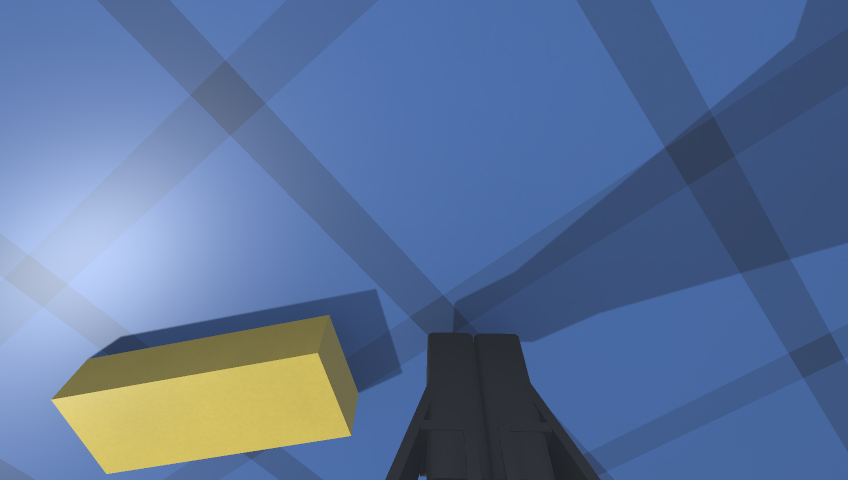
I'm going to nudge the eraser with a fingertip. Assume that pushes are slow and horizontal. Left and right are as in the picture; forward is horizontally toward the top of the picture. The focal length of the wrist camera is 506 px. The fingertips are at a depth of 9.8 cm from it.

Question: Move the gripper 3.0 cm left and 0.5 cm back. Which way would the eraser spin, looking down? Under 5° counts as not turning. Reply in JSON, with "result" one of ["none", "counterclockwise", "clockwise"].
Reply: {"result": "none"}

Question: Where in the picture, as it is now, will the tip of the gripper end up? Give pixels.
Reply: [320, 370]
